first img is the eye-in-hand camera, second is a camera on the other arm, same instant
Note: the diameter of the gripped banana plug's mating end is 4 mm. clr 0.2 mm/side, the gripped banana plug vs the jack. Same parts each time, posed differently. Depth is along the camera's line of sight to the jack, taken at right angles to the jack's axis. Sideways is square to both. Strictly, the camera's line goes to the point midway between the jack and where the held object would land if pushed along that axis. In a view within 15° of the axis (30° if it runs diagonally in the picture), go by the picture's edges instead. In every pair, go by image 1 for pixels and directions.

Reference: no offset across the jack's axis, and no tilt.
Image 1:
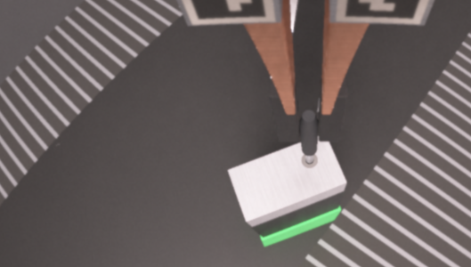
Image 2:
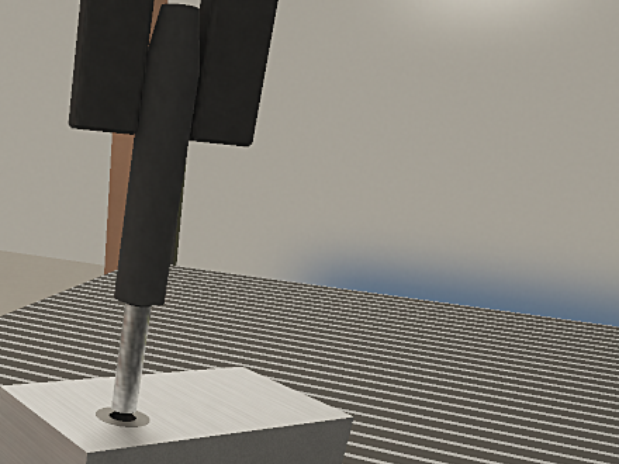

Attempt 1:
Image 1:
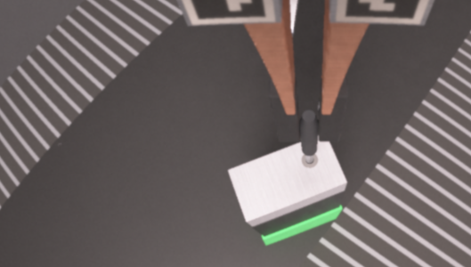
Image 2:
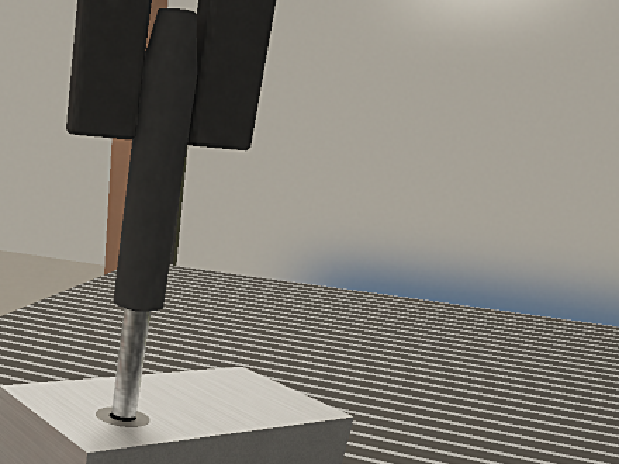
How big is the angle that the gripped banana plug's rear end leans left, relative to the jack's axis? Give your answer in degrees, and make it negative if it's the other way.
-1
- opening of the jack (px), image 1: (309, 159)
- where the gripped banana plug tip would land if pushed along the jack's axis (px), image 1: (309, 159)

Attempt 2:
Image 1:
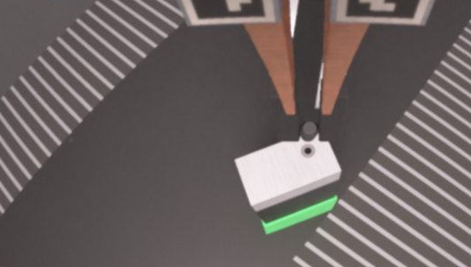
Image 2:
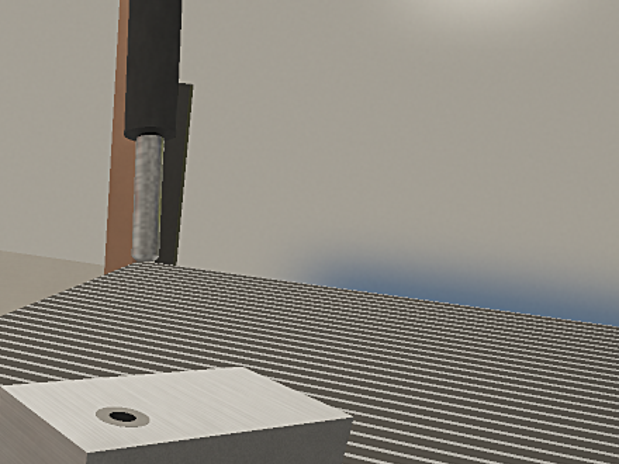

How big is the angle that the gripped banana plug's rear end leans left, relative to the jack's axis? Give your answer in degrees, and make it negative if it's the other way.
-1
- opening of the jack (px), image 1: (307, 150)
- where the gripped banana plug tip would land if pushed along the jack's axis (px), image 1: (307, 150)

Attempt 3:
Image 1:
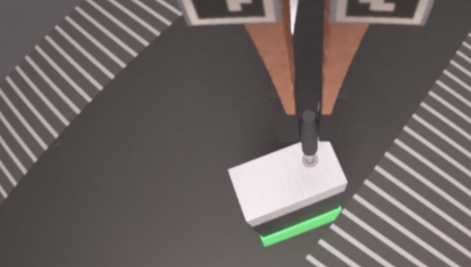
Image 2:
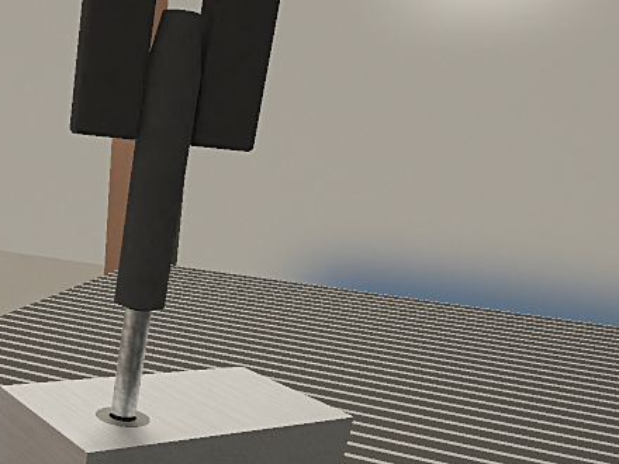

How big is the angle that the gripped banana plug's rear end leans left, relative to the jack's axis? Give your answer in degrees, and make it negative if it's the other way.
0
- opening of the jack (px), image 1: (310, 159)
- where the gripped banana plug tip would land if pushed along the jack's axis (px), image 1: (310, 159)

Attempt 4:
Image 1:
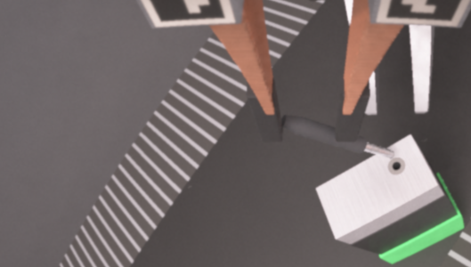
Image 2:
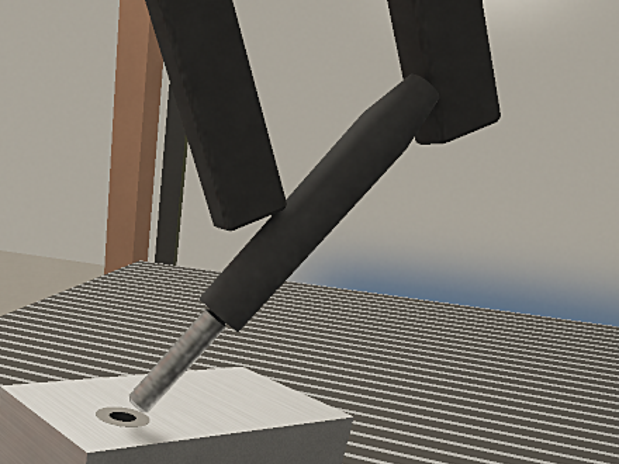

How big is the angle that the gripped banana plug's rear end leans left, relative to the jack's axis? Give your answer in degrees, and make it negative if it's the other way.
33
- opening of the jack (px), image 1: (396, 166)
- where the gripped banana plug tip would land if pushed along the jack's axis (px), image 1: (394, 157)

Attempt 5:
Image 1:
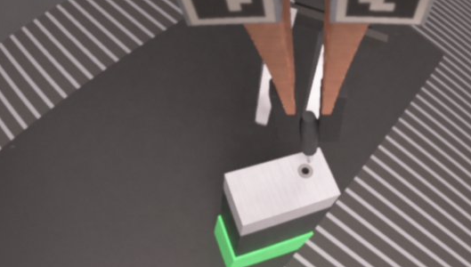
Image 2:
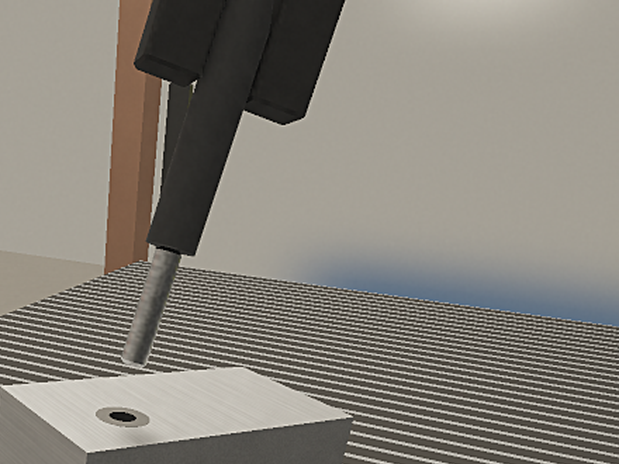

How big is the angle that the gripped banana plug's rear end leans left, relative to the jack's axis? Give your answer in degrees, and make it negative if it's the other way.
8
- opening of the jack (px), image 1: (305, 170)
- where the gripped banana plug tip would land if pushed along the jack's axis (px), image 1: (305, 167)
